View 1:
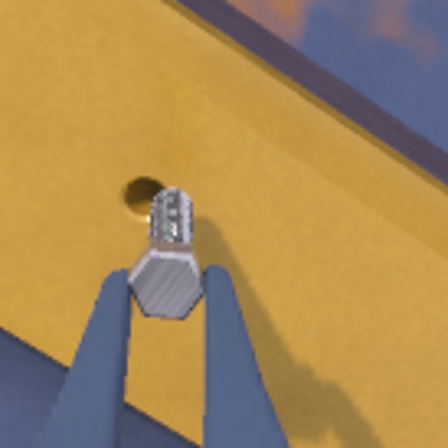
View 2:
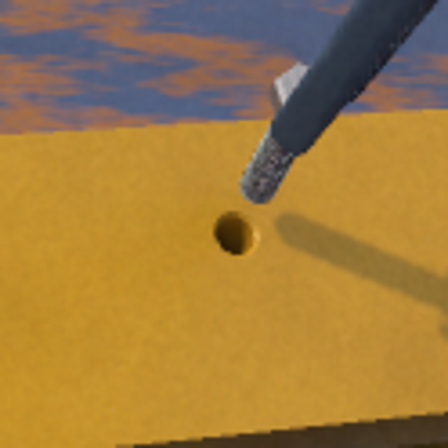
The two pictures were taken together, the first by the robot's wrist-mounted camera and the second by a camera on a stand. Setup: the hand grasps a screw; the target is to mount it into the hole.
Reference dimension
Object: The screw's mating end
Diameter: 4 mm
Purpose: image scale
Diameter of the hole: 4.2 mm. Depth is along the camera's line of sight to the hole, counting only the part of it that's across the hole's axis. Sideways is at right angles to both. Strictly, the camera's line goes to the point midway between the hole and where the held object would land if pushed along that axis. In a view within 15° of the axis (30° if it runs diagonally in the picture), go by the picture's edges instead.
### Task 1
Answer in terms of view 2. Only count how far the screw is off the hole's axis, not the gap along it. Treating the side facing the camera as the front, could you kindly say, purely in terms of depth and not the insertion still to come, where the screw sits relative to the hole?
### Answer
Behind it
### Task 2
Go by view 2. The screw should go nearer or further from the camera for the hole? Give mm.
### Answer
Nearer, 3.0 mm.
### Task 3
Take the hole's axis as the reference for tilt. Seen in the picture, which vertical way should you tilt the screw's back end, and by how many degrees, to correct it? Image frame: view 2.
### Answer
Down, 9.2°
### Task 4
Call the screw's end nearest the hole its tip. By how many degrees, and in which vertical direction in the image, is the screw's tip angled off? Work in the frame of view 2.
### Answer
9.2° down
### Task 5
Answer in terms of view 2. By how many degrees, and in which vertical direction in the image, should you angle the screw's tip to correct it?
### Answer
9.2° up
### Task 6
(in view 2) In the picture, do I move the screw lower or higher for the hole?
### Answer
Move it lower in the picture.
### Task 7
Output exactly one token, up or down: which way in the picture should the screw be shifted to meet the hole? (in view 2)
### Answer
down
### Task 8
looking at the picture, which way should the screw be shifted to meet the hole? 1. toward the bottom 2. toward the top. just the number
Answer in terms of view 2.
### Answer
1
